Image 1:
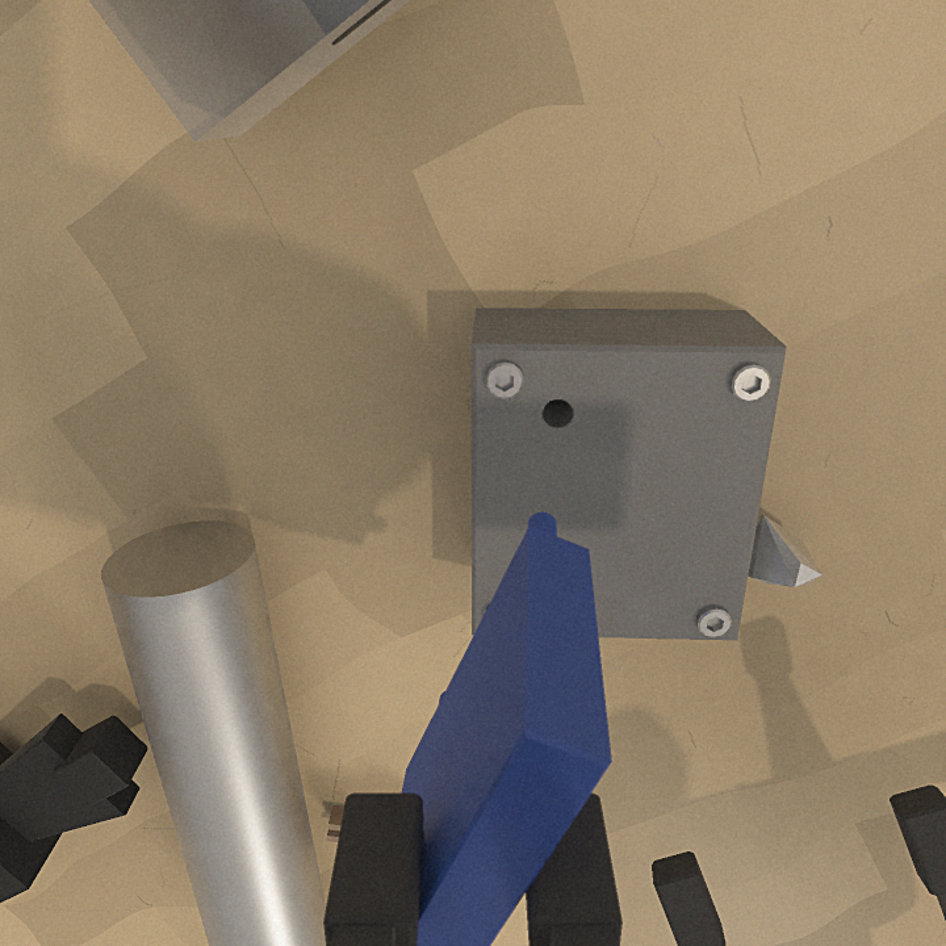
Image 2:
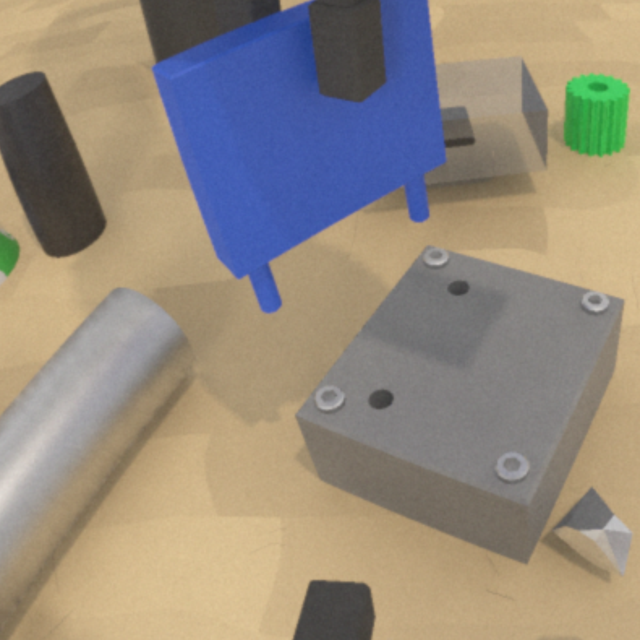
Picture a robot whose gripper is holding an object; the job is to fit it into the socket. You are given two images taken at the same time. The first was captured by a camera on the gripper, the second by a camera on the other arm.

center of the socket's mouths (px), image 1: [553, 508]
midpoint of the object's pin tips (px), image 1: [494, 615]
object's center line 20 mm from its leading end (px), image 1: [486, 704]
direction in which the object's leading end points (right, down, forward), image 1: [0.07, -0.42, 0.90]
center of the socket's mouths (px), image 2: [422, 339]
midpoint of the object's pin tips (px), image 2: [349, 260]
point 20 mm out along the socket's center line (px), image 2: [412, 268]
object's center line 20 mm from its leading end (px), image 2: [327, 172]
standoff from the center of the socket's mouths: 24 mm
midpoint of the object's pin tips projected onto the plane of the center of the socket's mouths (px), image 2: [367, 345]
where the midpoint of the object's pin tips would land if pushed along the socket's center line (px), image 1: [495, 538]
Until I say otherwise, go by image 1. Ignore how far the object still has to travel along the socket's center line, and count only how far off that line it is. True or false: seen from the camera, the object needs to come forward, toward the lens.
True
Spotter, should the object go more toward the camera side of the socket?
Yes
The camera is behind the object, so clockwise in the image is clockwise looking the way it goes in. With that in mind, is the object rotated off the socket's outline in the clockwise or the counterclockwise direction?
It's rotated off in the clockwise direction.
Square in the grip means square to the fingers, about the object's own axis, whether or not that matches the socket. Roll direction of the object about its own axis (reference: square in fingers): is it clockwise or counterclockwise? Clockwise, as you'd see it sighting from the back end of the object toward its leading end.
clockwise
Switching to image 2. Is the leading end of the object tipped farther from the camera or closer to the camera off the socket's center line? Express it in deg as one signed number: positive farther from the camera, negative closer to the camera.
-1
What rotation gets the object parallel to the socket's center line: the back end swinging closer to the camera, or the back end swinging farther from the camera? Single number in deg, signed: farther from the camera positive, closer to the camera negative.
-1
